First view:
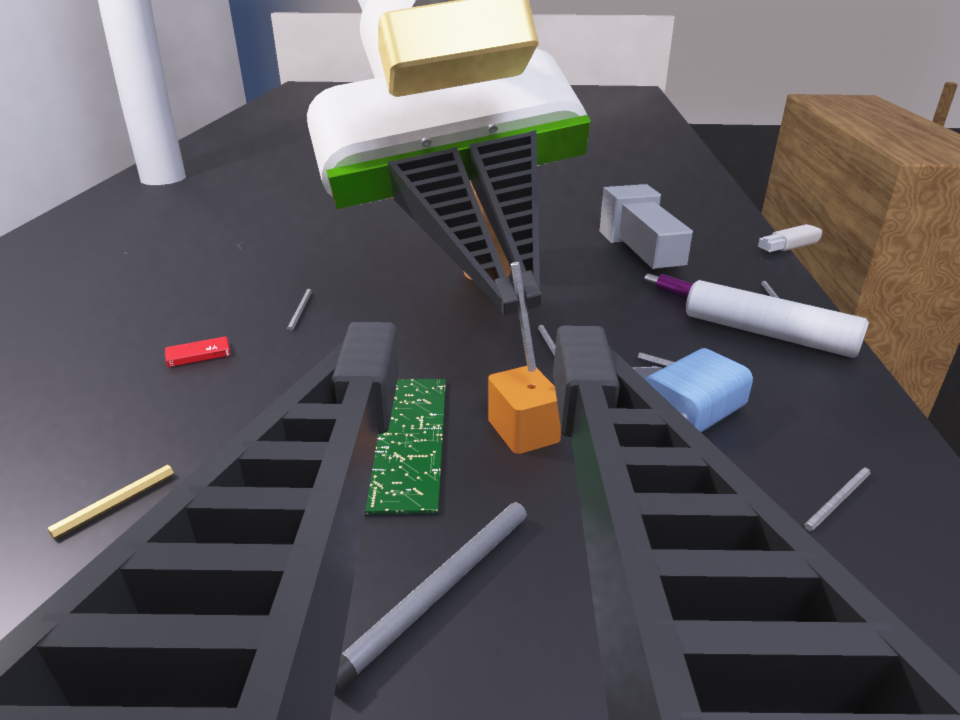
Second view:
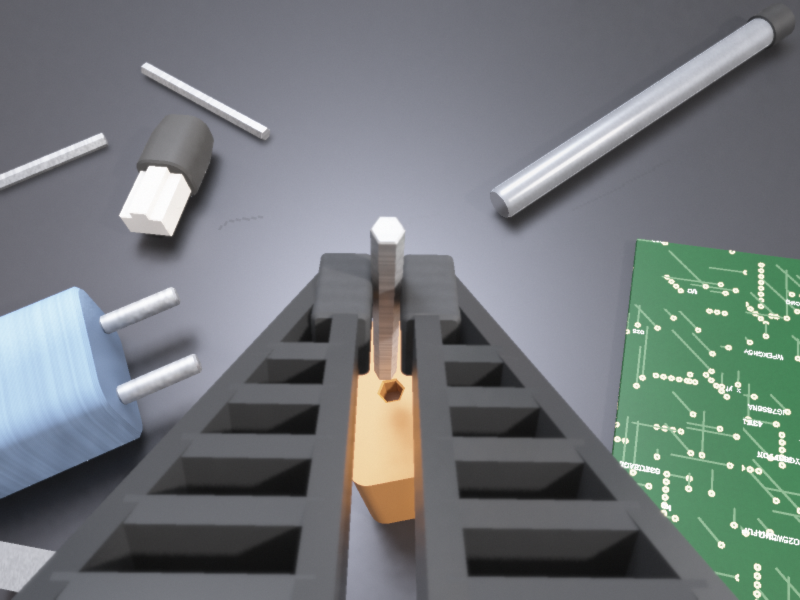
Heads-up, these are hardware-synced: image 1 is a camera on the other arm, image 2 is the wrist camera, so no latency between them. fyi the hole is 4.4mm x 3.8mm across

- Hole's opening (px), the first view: (531,386)
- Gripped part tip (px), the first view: (532,370)
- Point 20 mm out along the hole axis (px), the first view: (533,348)
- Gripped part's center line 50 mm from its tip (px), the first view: (515,266)
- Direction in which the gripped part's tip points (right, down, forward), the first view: [0.17, 0.89, 0.42]
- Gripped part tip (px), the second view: (385,371)
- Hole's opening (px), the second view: (391,390)
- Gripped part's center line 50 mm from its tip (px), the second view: (387,235)
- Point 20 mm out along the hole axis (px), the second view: (375,338)
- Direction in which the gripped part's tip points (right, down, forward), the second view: [-0.02, 0.40, 0.92]
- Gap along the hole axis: 8 mm
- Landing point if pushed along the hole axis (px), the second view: (391,391)
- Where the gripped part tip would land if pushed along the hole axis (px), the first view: (531,385)
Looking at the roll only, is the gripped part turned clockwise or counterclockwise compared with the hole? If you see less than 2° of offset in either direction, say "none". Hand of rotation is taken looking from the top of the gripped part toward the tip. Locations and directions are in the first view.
Clockwise
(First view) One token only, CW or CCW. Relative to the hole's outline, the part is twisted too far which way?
CW
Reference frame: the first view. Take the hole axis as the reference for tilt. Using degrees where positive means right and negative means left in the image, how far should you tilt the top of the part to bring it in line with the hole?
10°
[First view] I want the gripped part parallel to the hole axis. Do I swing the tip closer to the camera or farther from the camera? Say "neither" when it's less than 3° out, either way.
Farther
